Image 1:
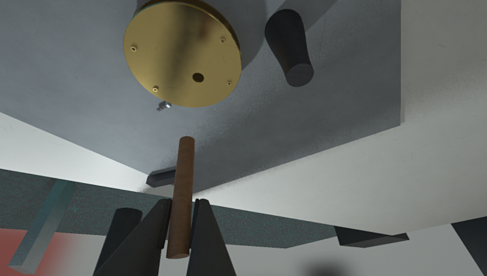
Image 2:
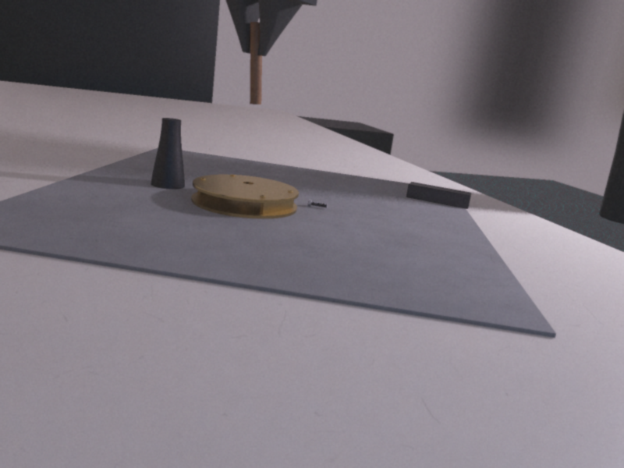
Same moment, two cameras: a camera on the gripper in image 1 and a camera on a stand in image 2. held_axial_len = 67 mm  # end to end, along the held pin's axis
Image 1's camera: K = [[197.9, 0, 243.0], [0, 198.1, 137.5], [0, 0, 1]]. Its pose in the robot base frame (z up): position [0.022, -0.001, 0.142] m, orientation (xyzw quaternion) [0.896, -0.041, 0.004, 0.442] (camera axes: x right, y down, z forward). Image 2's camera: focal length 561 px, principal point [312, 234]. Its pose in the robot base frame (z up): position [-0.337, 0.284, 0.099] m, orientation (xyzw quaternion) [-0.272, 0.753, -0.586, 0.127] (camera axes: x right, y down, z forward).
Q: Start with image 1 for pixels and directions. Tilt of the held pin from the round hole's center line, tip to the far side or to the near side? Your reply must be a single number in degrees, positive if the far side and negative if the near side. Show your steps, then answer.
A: Tip at [187, 141]
50 mm back along its center line: [181, 218]
If it were straight, that would be at [174, 220]
The difference has a component of 1.9 px to the near side
At about 0.58 px/mm, that's 1.9 / 0.58 = 3.3 mm
Its rear end leans asin(3.3 / 50) = 4° that way, so its tip points to the far side
=> 4
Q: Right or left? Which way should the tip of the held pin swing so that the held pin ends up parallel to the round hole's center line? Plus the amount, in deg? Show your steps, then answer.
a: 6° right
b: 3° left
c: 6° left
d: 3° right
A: Tip at [187, 141]
50 mm back along its center line: [181, 218]
If it were straight, that would be at [174, 220]
The difference has a component of 6.2 px right
At about 2.08 px/mm, that's 6.2 / 2.08 = 3.0 mm
Its rear end leans asin(3.0 / 50) = 3° that way, so its tip points left
=> d
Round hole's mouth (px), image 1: [198, 77]
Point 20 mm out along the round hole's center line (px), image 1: [195, 92]
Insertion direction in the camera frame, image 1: [-0.04, -0.79, 0.61]
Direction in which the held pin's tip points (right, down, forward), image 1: [-0.12, -0.76, 0.64]
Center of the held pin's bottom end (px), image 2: [255, 104]
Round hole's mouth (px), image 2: [248, 183]
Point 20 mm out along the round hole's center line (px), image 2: [250, 161]
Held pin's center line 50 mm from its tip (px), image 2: [256, 43]
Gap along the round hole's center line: 70.2 mm
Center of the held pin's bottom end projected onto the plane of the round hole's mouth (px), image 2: [247, 183]
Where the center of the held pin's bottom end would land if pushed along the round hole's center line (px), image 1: [197, 76]
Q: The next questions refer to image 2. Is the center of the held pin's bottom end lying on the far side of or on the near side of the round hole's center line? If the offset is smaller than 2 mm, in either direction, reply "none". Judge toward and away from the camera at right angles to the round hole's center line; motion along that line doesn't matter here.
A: none
